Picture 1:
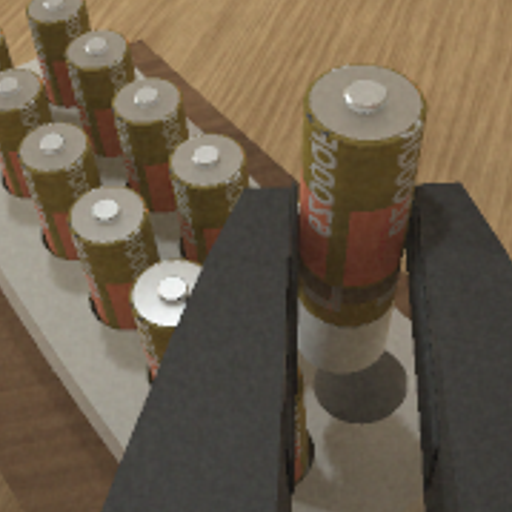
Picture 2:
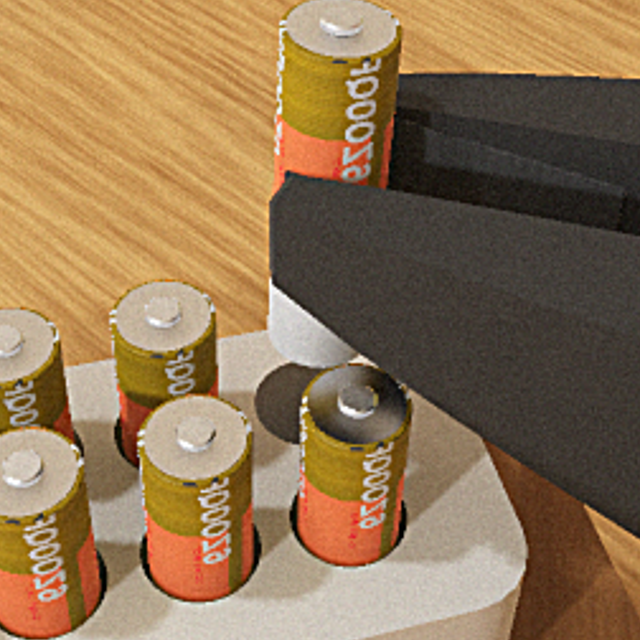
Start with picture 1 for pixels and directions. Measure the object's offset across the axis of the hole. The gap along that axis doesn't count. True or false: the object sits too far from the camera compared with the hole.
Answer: False

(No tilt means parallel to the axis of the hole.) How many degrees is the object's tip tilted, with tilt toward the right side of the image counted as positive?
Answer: -3°

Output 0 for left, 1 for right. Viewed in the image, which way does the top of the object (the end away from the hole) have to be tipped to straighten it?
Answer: 0

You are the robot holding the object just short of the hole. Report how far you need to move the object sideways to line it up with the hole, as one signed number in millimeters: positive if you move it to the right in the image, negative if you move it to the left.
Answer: +3.5 mm
